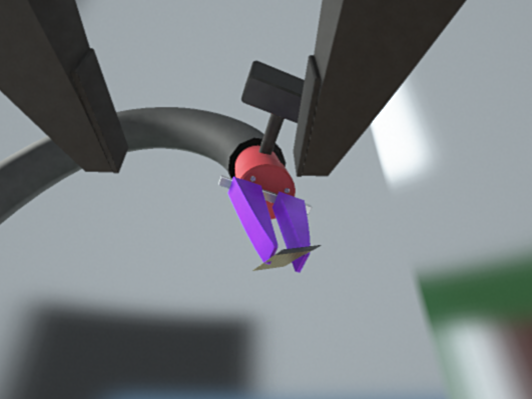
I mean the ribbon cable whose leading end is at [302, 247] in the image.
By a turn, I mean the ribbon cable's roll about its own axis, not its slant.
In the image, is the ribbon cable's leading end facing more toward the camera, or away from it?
Toward

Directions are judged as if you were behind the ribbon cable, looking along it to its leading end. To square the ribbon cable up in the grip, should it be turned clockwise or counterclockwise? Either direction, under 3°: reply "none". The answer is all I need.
Counterclockwise

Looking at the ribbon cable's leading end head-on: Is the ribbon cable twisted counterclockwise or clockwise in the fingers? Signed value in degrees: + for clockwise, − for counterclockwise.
-22
